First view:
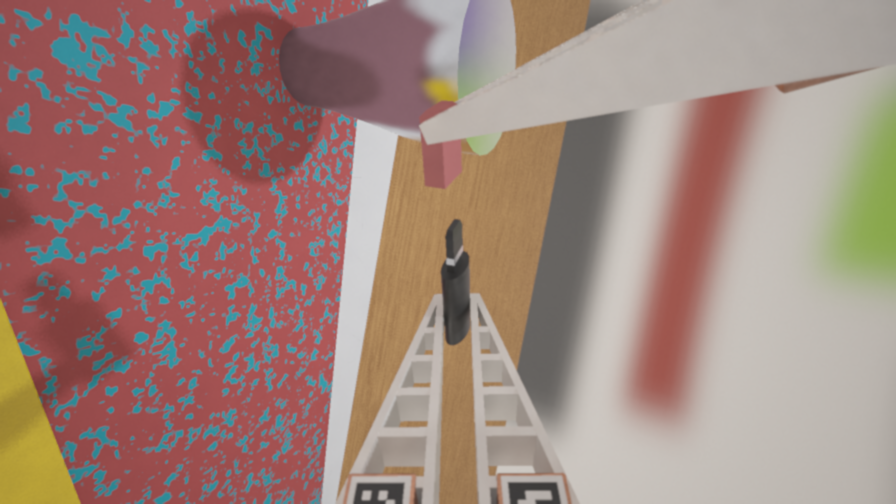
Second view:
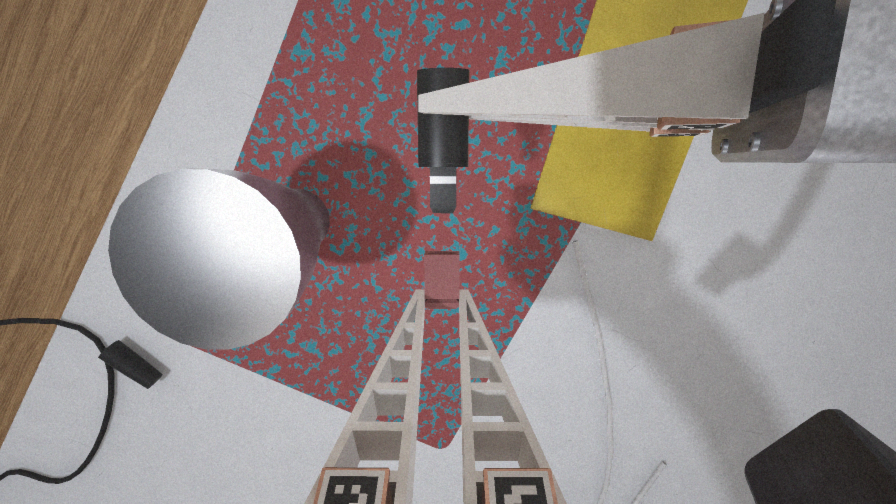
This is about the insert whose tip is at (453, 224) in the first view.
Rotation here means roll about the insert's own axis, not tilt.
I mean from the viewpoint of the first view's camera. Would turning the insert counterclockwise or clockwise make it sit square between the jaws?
Counterclockwise

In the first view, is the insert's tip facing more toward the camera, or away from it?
Toward
